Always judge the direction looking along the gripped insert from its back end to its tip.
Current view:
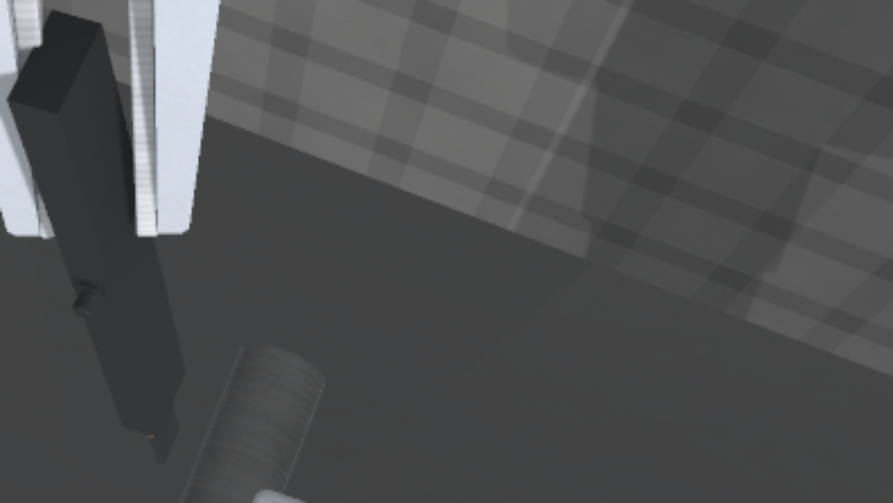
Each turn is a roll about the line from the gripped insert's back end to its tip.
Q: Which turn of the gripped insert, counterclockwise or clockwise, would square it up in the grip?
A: Counterclockwise
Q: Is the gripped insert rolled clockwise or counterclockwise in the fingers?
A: Clockwise
